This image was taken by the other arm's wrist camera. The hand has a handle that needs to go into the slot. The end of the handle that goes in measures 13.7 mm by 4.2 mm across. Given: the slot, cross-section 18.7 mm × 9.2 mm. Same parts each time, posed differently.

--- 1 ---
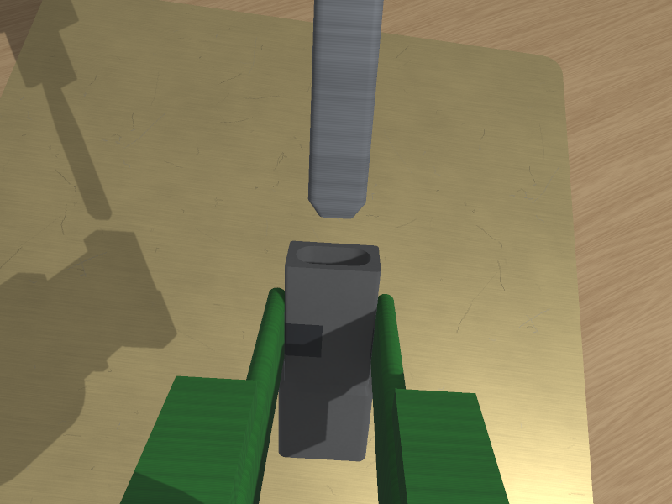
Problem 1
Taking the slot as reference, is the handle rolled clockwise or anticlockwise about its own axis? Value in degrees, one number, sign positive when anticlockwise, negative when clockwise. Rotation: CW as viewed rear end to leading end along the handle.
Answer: 0
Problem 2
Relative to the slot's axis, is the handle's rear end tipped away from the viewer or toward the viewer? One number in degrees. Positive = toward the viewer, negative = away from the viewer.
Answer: 0
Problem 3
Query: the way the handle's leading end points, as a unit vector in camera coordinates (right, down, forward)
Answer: [-0.05, 0.88, 0.47]

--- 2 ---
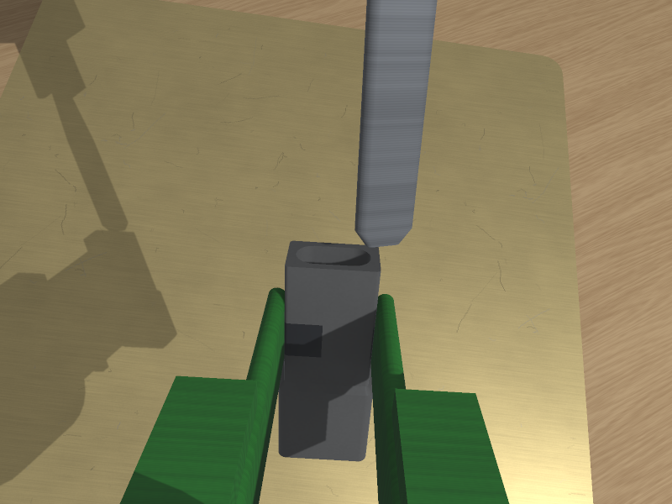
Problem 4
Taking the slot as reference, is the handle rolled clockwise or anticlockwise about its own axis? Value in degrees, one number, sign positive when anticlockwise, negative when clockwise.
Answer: +16
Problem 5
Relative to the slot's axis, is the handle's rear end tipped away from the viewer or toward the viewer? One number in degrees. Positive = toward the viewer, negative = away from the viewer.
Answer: 0
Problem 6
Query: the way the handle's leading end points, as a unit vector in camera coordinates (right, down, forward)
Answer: [-0.03, 0.88, 0.48]

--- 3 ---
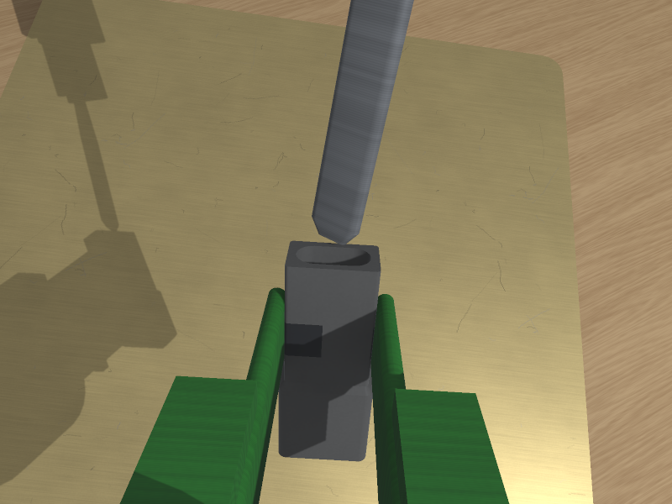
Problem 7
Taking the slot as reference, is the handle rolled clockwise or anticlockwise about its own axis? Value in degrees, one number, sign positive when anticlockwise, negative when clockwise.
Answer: -31
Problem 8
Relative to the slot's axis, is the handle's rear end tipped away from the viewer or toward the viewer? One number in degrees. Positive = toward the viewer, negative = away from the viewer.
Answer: +1
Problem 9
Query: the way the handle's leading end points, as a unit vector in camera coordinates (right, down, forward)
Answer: [-0.18, 0.86, 0.48]

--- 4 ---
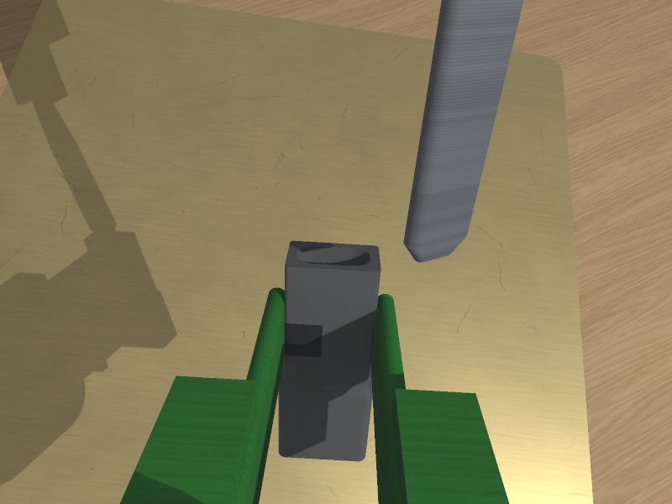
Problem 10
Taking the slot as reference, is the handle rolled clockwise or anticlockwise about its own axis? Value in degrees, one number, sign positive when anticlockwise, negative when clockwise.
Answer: +29
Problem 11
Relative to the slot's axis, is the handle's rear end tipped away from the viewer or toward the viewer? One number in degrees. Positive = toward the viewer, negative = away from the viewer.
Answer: +7
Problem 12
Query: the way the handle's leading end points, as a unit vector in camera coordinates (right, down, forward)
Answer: [-0.05, 0.81, 0.58]

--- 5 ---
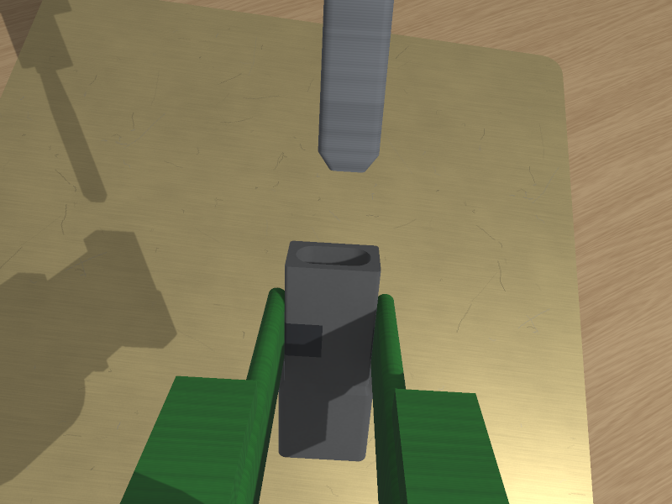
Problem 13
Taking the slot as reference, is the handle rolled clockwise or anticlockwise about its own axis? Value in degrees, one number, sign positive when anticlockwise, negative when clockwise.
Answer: 0
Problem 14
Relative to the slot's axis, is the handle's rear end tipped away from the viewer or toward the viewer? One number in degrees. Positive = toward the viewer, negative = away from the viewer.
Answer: 0
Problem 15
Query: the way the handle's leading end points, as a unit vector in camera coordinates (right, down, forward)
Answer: [-0.05, 0.88, 0.47]

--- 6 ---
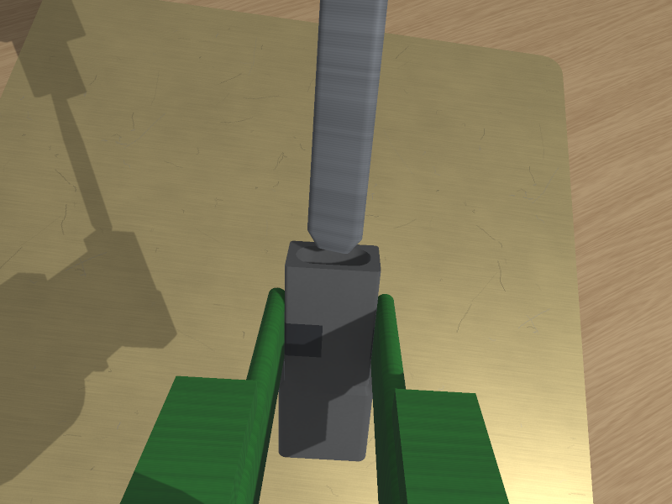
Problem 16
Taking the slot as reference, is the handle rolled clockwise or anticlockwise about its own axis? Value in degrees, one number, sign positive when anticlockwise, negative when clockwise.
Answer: -18
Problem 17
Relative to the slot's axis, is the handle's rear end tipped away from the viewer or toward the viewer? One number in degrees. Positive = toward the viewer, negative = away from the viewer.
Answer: -2
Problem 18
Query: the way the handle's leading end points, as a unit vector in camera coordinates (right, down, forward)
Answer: [-0.08, 0.89, 0.44]

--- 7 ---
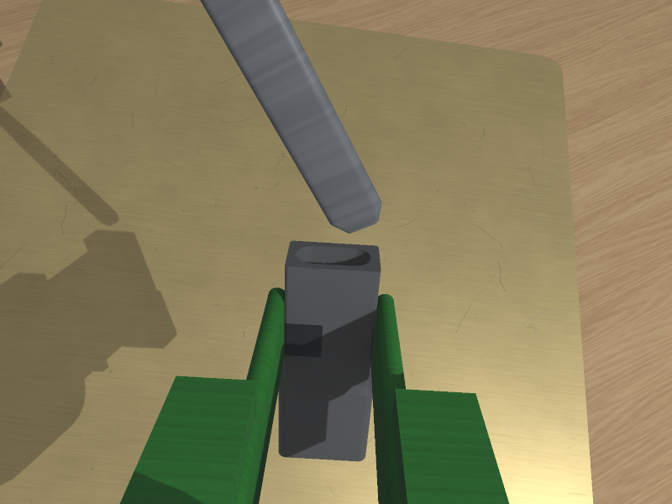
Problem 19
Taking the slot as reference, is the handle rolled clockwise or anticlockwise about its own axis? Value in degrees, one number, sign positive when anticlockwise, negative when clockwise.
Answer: -6
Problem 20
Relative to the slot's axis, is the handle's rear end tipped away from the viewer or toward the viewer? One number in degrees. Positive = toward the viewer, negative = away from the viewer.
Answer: +5
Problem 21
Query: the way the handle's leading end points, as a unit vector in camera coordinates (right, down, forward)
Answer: [0.45, 0.76, 0.47]

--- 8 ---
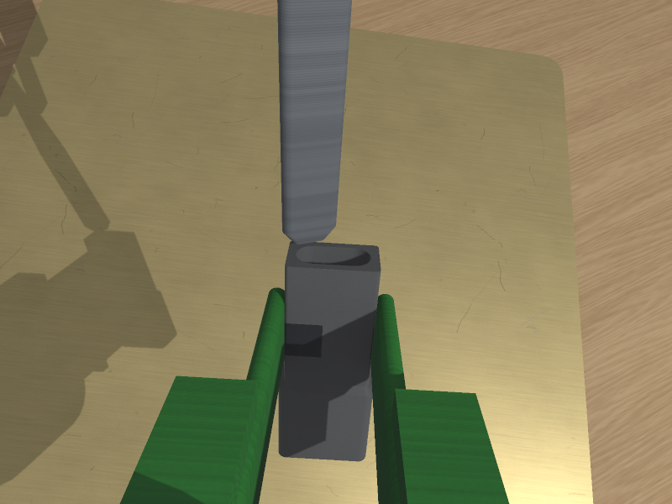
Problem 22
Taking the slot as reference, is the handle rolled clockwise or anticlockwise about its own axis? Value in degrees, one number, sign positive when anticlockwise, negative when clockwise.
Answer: +19
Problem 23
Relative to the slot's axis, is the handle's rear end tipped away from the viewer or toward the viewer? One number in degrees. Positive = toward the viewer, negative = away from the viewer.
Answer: +15
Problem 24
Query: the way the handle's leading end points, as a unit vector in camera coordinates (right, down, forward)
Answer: [-0.05, 0.73, 0.68]
